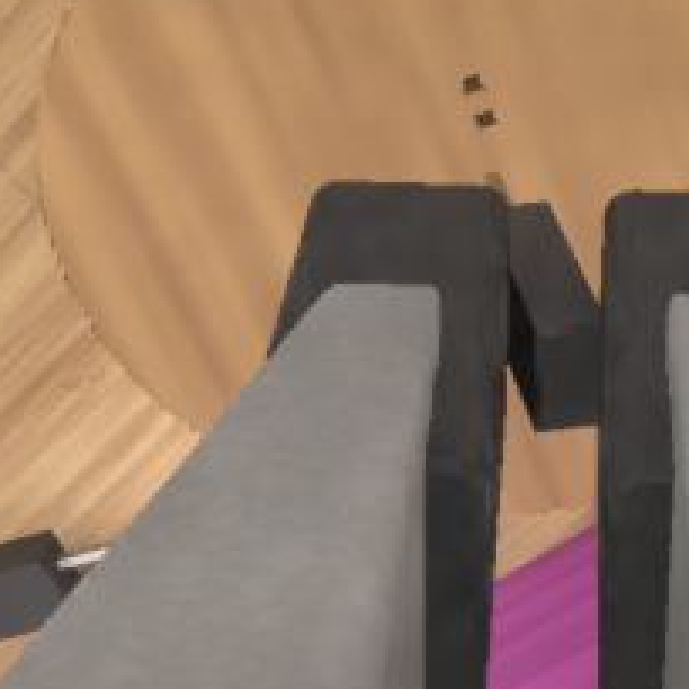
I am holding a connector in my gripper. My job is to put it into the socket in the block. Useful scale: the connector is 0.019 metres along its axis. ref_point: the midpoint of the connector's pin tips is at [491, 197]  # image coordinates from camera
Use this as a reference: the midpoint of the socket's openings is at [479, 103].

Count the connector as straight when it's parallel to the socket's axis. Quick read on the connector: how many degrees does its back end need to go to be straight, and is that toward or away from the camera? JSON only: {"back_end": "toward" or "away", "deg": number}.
{"back_end": "away", "deg": 5.3}
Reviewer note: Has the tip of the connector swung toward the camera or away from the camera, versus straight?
The tip has swung 5.3° away from the camera.
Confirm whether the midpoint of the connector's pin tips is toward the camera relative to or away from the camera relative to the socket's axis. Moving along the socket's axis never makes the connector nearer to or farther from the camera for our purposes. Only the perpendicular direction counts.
Away
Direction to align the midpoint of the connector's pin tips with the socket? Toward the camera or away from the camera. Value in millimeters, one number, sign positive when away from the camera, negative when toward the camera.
-3
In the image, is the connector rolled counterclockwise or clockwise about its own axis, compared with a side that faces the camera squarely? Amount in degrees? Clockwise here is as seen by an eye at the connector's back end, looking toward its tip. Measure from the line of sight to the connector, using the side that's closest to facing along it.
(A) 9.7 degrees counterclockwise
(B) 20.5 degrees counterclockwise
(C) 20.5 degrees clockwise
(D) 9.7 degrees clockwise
C
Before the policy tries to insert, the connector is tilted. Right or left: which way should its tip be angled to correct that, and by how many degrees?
Right, 14.3 degrees
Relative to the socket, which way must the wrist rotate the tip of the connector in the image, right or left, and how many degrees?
Right, 14.3 degrees
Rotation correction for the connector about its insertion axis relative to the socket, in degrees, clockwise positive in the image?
-19.8
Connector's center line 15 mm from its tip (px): [552, 336]
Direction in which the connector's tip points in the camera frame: [-0.18, -0.44, 0.88]
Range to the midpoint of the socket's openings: 12.4 cm
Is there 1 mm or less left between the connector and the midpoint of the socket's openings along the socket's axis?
No
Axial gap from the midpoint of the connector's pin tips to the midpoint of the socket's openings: 6 mm
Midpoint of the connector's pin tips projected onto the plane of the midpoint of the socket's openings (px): [497, 142]
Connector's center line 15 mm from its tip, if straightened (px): [476, 355]
